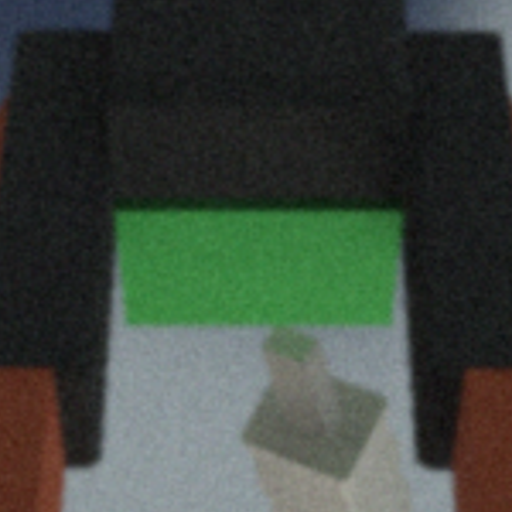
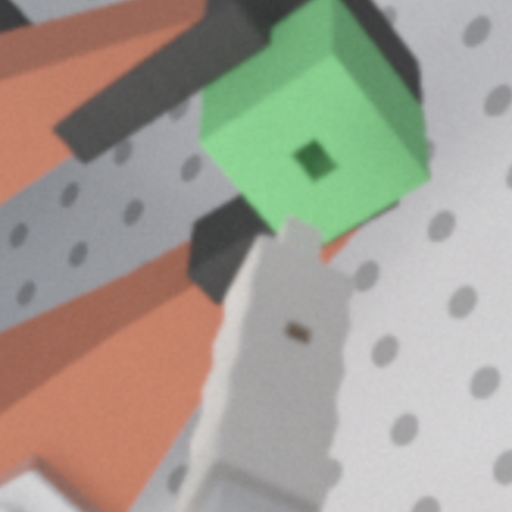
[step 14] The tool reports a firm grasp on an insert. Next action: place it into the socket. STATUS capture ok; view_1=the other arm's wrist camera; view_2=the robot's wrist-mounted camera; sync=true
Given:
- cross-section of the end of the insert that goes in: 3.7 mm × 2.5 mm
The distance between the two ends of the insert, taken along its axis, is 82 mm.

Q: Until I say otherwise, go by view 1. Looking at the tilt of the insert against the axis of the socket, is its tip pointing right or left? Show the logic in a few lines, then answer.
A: Tip at [289, 342]
20 mm back along its center line: [329, 468]
If it were straight, that would be at [286, 474]
The difference has a component of 43.2 px right
At about 12.05 px/mm, that's 43.2 / 12.05 = 3.6 mm
Its rear end leans asin(3.6 / 20) = 10° that way, so its tip points left
So: Left
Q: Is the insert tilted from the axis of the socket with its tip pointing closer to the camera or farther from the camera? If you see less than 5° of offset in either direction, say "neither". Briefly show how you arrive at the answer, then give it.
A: Tip at [289, 342]
20 mm back along its center line: [329, 468]
If it were straight, that would be at [286, 474]
The difference has a component of 4.8 px farther from the camera
At about 10.79 px/mm, that's 4.8 / 10.79 = 0.4 mm
Its rear end leans asin(0.4 / 20) = 1° that way, so its tip points closer to the camera
So: neither
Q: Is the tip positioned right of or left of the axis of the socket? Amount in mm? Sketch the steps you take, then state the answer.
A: Tip at [289, 342], socket at [258, 226]
Gap along the axis ≈ 14.4 mm
Pushed straight in, it lands at [292, 229]
Its miss has a component of 34.0 px right
Scale that way ≈ 14.46 px/mm
Offset = 34.0 / 14.46 = 2.4 mm
So: Right, 2.4 mm
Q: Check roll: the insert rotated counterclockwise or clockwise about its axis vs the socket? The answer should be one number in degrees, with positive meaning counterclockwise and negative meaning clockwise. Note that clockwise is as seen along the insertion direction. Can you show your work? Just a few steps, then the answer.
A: Across its tip, its midline runs from [268, 334] to [311, 351]
Matched to the socket, that would run from [265, 345] to [314, 340]
So it's rolled about 28° counterclockwise
So: 28
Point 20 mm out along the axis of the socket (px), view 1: [258, 379]
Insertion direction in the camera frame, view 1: [-0.01, -0.66, -0.76]
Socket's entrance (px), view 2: [315, 161]
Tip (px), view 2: [300, 232]
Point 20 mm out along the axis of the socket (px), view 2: [317, 283]
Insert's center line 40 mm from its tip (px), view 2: [257, 470]
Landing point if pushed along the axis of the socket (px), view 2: [300, 146]
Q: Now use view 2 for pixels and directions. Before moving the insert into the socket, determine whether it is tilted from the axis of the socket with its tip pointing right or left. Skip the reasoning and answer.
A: Right
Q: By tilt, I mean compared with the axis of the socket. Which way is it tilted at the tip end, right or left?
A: right
